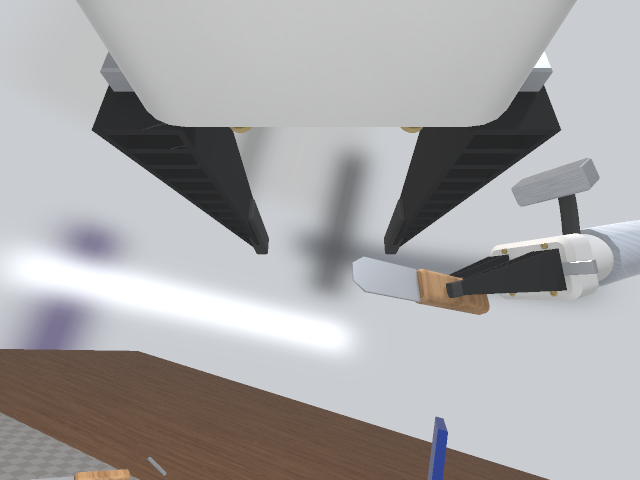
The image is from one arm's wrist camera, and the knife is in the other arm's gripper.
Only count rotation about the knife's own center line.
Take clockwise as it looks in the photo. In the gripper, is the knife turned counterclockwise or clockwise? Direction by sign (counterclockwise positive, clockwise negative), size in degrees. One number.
18
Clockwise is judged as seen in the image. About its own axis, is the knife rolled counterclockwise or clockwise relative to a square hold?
counterclockwise
